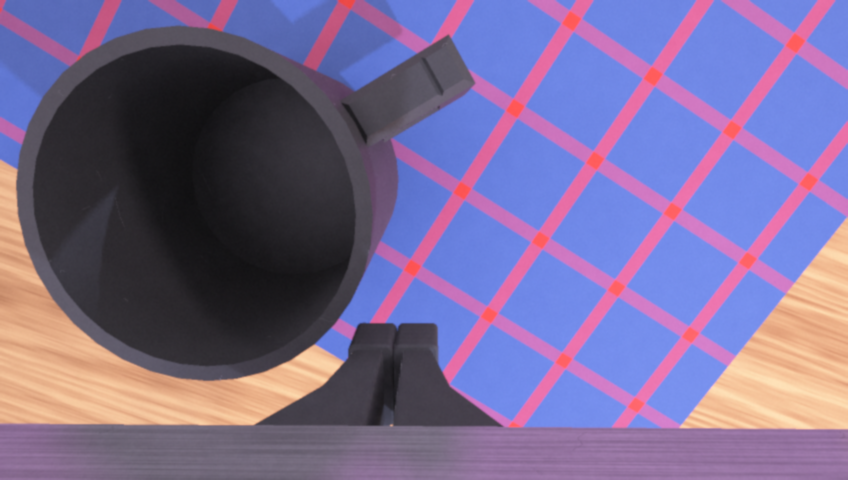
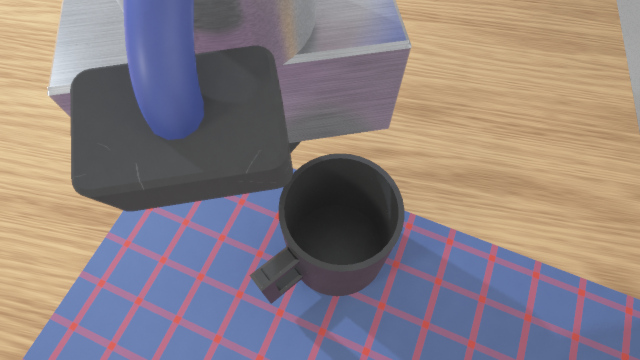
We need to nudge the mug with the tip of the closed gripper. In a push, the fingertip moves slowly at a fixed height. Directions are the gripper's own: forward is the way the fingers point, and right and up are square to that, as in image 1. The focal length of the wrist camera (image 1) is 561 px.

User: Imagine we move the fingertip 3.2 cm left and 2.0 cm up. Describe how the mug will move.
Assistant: It slides, and turns clockwise by about 25° (seen from above).

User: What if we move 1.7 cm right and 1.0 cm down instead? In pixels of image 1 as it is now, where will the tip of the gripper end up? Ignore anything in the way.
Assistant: (463, 393)
